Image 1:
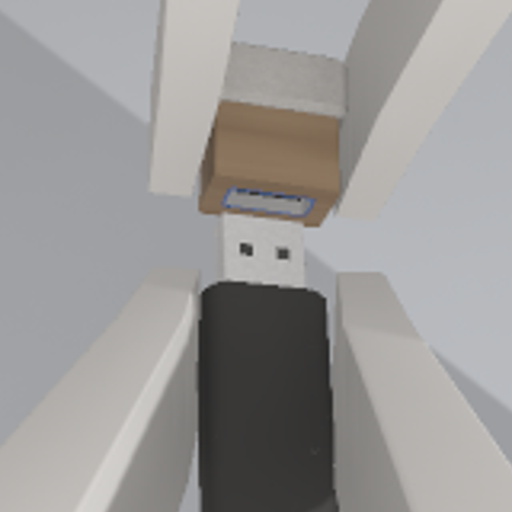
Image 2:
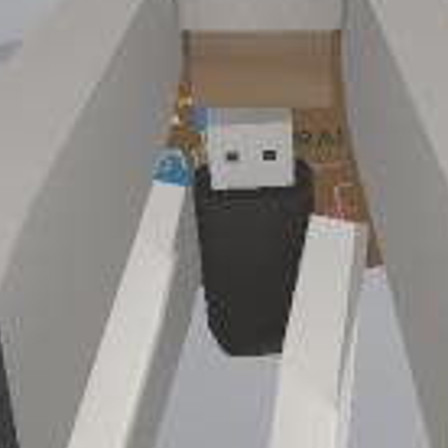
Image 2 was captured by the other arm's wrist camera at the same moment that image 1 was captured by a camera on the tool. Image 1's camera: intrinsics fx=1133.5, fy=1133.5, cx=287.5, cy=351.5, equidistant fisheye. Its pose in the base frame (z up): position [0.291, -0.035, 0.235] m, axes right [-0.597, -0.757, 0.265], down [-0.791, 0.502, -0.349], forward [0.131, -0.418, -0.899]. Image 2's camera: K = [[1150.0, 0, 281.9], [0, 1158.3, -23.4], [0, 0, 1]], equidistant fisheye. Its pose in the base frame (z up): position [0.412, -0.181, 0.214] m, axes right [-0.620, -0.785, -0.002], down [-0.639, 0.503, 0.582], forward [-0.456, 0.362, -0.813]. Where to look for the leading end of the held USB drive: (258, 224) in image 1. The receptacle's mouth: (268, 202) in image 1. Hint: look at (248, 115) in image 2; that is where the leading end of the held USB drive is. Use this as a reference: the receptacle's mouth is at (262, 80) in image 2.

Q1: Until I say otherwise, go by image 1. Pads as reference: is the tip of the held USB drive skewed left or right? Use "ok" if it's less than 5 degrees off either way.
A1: ok
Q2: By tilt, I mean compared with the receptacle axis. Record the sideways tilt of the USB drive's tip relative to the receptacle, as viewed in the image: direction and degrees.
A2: Left, 2°
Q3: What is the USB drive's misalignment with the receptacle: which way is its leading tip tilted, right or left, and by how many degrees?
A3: Left, 2 degrees
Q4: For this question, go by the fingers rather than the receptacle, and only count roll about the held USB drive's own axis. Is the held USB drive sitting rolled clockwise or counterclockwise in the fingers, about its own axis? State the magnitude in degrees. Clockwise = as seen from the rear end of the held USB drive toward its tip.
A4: 18 degrees clockwise
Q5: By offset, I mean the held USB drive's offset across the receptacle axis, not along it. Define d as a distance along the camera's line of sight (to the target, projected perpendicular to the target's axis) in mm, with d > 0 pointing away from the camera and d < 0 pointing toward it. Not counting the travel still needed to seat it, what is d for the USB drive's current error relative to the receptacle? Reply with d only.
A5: -2.2
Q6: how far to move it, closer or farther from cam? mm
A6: farther, 2.2 mm
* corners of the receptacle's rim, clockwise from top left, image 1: (231, 188), (313, 199), (304, 215), (224, 204)
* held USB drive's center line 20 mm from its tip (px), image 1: (263, 351)
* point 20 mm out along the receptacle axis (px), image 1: (268, 326)
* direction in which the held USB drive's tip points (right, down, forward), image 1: [-0.04, -0.92, 0.40]
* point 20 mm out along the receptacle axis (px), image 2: (263, 182)
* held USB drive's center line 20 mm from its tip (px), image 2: (255, 216)
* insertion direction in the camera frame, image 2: [0.00, -0.82, -0.57]
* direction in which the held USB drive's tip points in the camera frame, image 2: [-0.03, -0.84, -0.54]
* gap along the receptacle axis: 4.9 mm
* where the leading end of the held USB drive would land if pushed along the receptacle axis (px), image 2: (247, 88)
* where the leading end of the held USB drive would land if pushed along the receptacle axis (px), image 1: (259, 194)
